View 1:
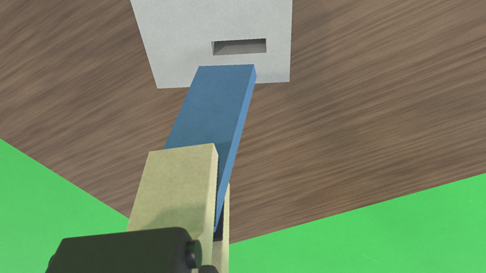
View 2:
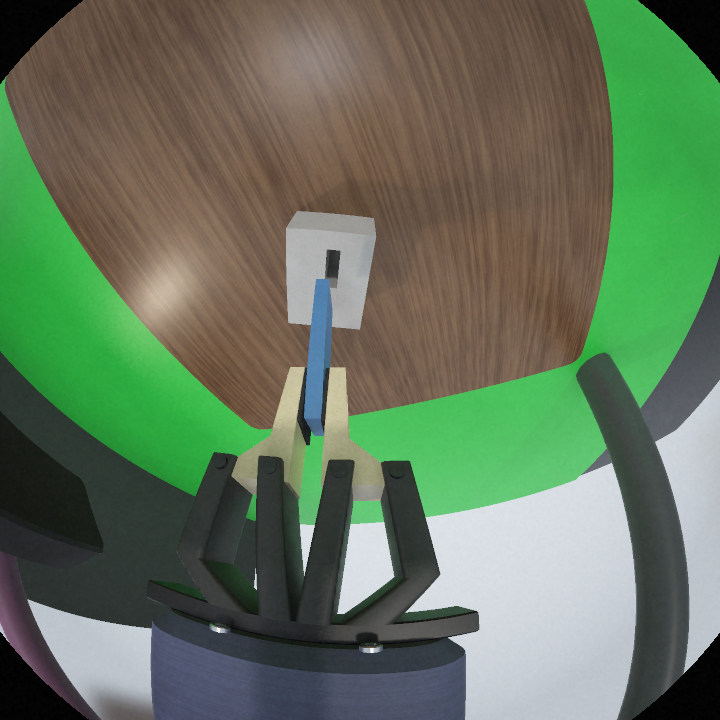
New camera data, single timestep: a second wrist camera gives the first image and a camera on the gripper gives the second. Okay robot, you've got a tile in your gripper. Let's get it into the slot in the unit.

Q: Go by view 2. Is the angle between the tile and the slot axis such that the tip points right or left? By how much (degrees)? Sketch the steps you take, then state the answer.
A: Tip at (324, 295)
50 mm back along its center line: (318, 398)
If it were straight, that would be at (310, 383)
The difference has a component of 10.0 px right
At about 2.93 px/mm, that's 10.0 / 2.93 = 3.4 mm
Its back end leans asin(3.4 / 50) = 4° that way, so its tip points left
=> 4° left
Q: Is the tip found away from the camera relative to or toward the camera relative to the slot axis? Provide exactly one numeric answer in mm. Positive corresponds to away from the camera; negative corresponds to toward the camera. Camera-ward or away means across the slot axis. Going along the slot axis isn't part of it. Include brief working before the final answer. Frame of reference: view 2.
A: View 2: tip at (324, 295), slot at (332, 269)
View 1: tip at (227, 70), slot at (239, 47)
Let g be the gap along the axis, d the offset away from view 2's camera, and s the offset to the right in view 2
s ≈ -1.3 mm
In view 2 it looks 12.1 mm out along the axis: 0.49 g + 0.87 d + 0.01 s = 12.1
In view 1 it looks -4.0 mm across the axis (right is positive): -1.0 d = -4.0
Solving: g = 17.6 mm, d = 4.0 mm
=> +4.0
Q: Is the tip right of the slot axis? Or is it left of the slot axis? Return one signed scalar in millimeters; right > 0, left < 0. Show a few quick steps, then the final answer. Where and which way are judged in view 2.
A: Tip at (324, 295), slot at (332, 269)
Gap along the axis ≈ 17.6 mm
Pushed straight in, it lands at (328, 275)
Its miss has a component of 2.6 px left
Scale that way ≈ 2.0 px/mm
Offset = 2.6 / 2.0 = 1.3 mm
=> -1.3
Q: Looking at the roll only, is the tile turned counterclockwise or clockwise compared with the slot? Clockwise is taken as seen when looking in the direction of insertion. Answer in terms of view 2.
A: Counterclockwise
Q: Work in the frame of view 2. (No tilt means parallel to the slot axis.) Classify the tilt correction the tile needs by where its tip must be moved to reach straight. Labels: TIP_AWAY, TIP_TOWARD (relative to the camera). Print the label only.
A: TIP_AWAY
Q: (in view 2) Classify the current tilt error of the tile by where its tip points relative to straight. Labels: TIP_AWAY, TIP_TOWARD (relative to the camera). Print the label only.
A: TIP_TOWARD
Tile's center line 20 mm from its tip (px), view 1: (214, 110)
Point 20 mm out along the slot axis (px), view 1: (238, 78)
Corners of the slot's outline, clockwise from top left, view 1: (210, 41), (266, 38), (266, 52), (213, 55)
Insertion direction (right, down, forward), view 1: [0.00, -0.73, 0.68]
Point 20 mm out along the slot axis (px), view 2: (328, 291)
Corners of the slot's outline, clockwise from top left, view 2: (326, 249), (340, 250), (336, 288), (324, 287)
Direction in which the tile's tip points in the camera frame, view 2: [-0.02, -0.85, 0.52]
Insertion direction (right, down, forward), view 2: [0.00, -0.73, 0.68]
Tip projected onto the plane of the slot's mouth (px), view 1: (229, 44)
